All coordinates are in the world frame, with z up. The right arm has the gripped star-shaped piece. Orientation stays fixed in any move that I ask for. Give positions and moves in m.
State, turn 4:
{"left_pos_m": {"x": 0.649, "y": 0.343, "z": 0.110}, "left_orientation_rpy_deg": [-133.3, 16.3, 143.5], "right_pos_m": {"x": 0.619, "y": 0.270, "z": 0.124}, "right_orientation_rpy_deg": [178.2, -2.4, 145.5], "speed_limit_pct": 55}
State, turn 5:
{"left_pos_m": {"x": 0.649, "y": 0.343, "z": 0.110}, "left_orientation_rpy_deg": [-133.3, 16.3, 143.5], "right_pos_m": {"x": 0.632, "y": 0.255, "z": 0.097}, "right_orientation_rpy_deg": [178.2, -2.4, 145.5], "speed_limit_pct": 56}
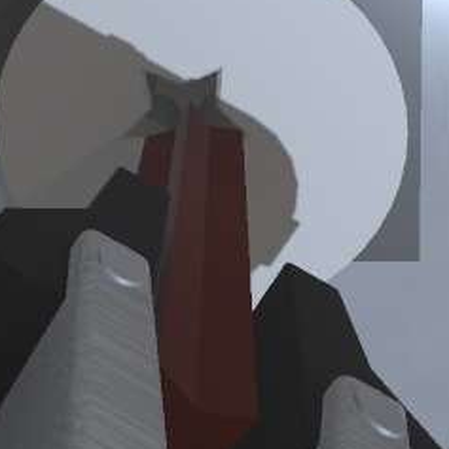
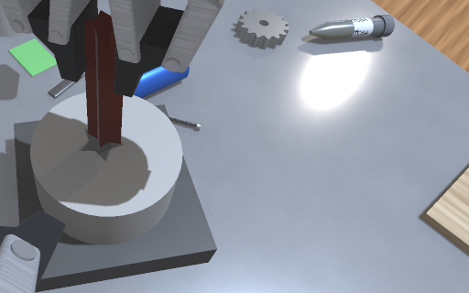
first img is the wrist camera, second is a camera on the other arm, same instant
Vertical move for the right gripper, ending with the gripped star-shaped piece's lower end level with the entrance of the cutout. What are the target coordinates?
{"x": 0.632, "y": 0.255, "z": 0.090}
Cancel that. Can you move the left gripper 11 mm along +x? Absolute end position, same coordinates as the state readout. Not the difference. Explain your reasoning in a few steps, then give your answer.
Now at {"x": 0.649, "y": 0.343, "z": 0.110}
Move by {"x": 0.011, "y": 0.000, "z": 0.000}
x: 0.649 + 0.011 = 0.660
y: 0.343 + 0.000 = 0.343
z: 0.110 + 0.000 = 0.110
So: {"x": 0.660, "y": 0.343, "z": 0.110}
